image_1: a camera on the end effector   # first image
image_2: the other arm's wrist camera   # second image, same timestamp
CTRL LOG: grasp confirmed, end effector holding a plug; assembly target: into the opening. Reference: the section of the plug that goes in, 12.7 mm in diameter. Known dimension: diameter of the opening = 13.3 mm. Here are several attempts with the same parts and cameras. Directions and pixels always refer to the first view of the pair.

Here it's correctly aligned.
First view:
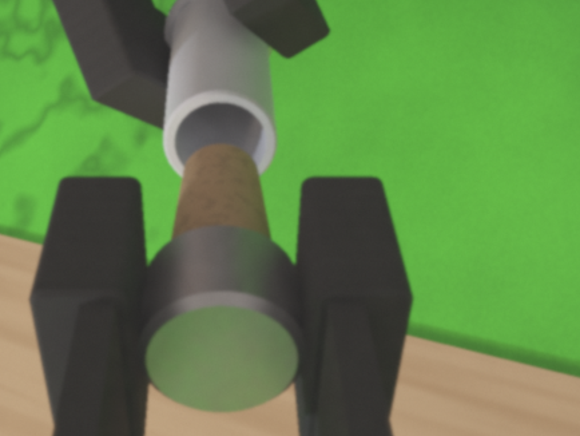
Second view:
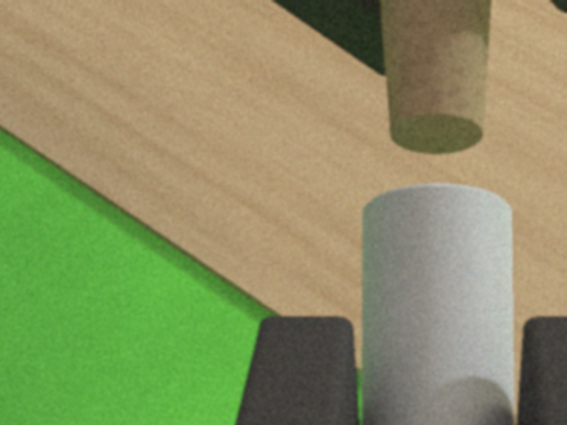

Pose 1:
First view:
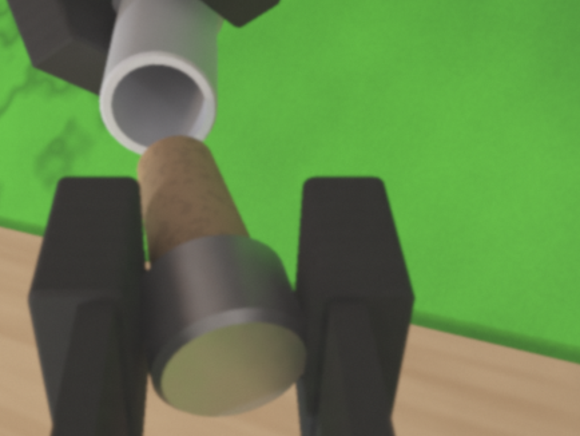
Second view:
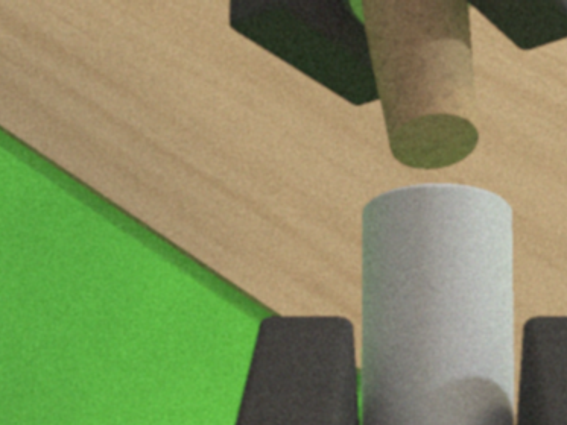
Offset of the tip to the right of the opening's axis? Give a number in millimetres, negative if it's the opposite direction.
3.0
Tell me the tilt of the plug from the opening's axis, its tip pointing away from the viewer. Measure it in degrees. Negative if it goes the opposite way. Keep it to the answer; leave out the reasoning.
-5.1
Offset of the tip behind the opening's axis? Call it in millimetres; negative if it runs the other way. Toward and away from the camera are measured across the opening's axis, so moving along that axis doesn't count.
3.1
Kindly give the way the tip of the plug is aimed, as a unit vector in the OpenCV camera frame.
[-0.23, -0.72, 0.66]
